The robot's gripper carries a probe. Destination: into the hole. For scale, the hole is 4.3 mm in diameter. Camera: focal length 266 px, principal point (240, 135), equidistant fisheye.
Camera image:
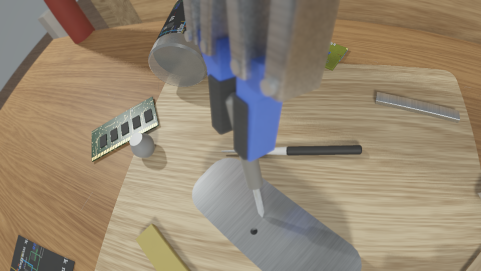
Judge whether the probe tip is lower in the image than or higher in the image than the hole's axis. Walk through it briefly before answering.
Tip at (262, 216), hole at (253, 231)
Gap along the axis ≈ 0.2 mm
Pushed straight in, it lands at (262, 217)
Its miss has a component of 13.5 px toward the top of the picture
Scale that way ≈ 1.68 px/mm
Offset = 13.5 / 1.68 = 8.0 mm
Final answer: higher
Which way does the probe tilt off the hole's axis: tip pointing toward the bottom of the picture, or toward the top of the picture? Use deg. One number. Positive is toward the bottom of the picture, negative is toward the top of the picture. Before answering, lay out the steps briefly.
Tip at (262, 216)
30 mm back along its center line: (254, 182)
If it were straight, that would be at (250, 201)
The difference has a component of 19.5 px toward the top of the picture
At about 1.94 px/mm, that's 19.5 / 1.94 = 10.1 mm
Its tail end leans asin(10.1 / 30) = 20° that way, so its tip points toward the bottom of the picture
Final answer: 20
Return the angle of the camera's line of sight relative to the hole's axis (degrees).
17°
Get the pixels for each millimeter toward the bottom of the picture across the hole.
1.7
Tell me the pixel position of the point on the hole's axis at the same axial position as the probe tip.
(253, 231)
